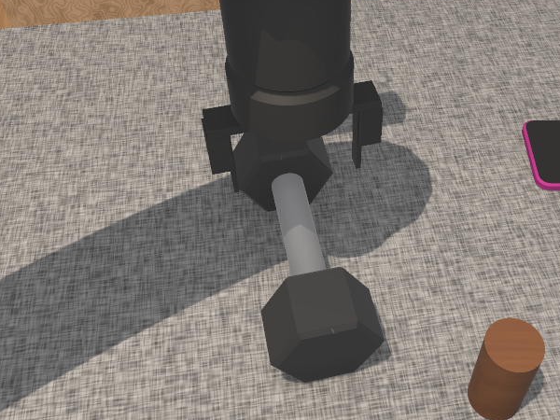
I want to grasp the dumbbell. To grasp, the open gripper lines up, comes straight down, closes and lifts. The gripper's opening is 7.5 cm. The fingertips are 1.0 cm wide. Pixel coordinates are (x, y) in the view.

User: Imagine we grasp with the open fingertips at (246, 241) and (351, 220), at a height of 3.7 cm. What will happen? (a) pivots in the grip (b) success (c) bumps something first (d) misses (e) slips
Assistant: e
